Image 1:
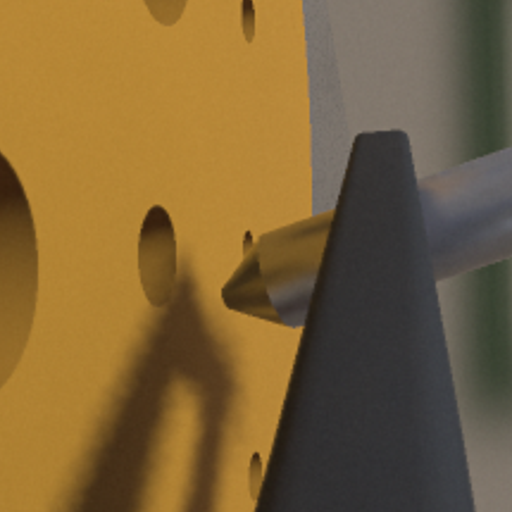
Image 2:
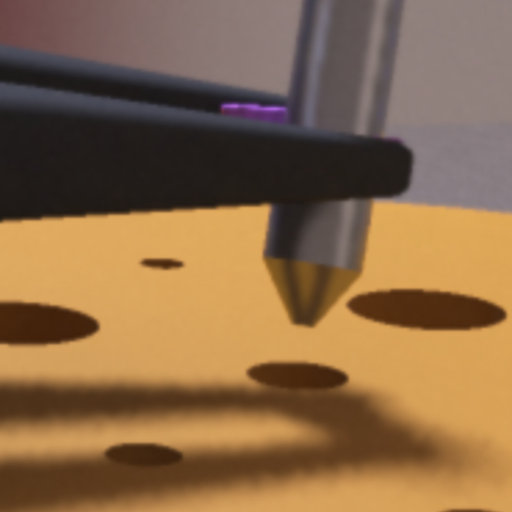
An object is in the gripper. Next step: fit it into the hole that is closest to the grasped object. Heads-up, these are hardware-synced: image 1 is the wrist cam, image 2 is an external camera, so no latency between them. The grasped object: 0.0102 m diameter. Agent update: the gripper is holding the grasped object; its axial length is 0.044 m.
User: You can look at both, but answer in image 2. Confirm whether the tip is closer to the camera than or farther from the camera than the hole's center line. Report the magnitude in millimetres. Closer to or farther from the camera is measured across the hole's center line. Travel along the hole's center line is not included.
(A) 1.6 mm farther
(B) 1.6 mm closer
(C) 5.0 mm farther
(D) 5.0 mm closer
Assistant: D
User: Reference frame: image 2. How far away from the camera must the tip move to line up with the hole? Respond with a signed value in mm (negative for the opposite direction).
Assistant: 5.0
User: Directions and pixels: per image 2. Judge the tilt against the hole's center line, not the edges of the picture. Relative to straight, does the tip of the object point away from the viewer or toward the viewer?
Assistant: toward
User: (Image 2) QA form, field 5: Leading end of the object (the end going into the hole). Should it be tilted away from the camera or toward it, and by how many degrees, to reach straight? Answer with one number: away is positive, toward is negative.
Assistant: 17°
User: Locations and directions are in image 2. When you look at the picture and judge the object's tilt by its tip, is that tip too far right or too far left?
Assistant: The tip is too far left.
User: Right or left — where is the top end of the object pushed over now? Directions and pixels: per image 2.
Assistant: It is pushed over to the right.
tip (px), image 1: (226, 298)
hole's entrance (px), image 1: (158, 256)
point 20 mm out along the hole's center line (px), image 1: (348, 255)
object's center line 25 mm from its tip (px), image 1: (455, 221)
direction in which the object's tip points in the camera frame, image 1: [-0.94, 0.33, 0.14]
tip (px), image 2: (302, 326)
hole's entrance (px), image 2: (297, 375)
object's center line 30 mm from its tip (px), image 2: (348, 32)
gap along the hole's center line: 6.6 mm
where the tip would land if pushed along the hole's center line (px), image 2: (299, 389)
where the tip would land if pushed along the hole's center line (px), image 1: (167, 297)
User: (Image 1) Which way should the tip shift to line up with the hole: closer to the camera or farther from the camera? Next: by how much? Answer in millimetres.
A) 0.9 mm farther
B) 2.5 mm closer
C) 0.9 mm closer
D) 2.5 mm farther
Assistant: B
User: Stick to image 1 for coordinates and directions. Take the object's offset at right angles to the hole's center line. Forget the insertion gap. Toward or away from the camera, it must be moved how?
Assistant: Toward the camera
